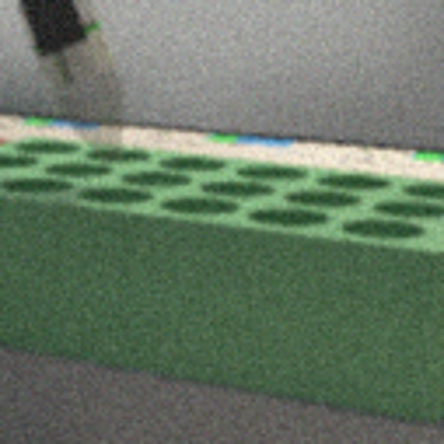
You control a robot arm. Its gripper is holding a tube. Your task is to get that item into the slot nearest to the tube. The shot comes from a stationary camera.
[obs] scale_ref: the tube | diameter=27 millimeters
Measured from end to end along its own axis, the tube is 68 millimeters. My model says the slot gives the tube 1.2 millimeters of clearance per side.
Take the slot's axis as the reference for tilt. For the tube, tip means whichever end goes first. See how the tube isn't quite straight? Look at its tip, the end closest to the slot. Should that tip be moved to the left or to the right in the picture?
Left
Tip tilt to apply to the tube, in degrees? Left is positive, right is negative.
+21°
